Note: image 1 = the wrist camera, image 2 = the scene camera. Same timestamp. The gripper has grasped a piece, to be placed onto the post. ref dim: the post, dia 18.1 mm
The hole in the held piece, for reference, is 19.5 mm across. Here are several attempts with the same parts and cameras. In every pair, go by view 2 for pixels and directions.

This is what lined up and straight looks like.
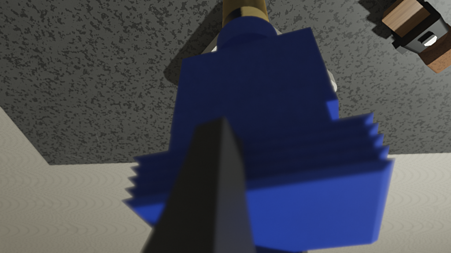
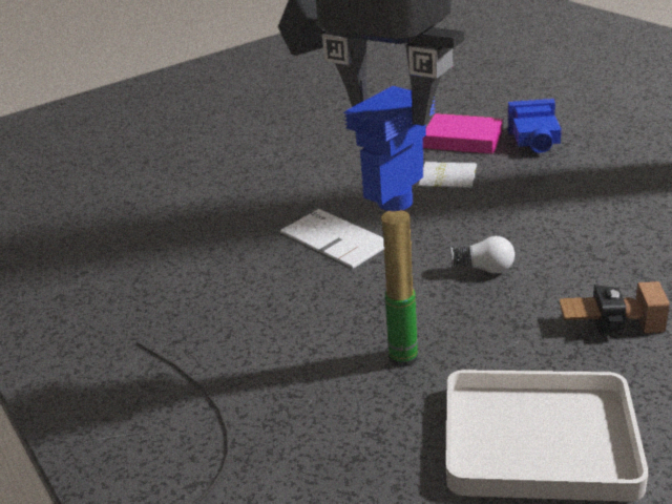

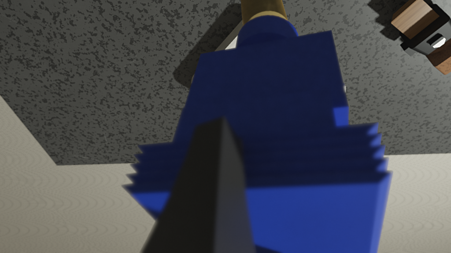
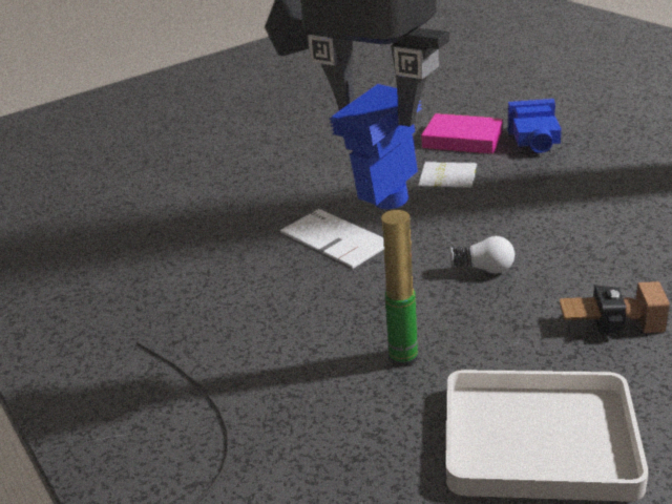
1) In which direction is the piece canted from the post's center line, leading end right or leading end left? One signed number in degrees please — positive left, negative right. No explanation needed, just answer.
-6
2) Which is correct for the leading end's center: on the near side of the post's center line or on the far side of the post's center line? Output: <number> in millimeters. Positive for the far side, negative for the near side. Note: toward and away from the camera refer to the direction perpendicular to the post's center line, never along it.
+1.7
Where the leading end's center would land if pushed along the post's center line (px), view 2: (391,215)

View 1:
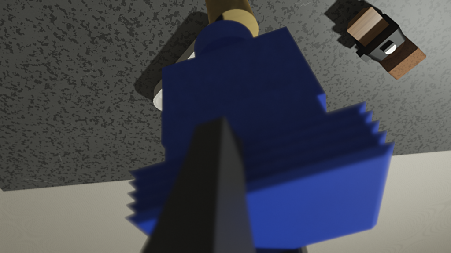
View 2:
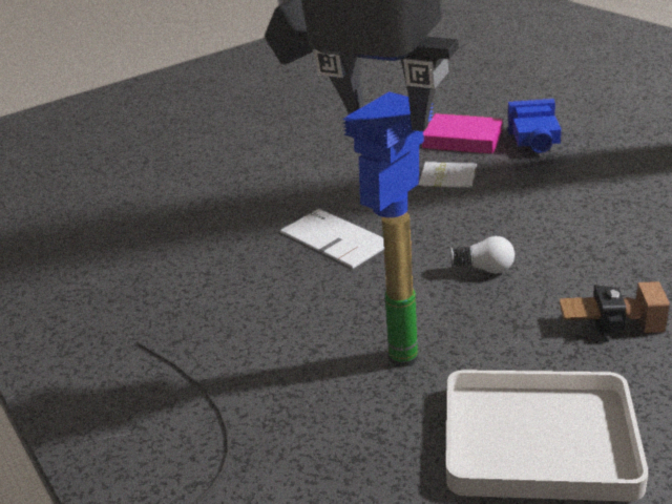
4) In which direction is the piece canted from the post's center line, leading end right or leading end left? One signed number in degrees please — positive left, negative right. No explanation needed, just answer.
+2
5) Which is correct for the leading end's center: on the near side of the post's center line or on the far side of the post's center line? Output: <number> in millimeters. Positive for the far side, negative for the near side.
-4.2
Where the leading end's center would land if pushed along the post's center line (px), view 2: (390,220)
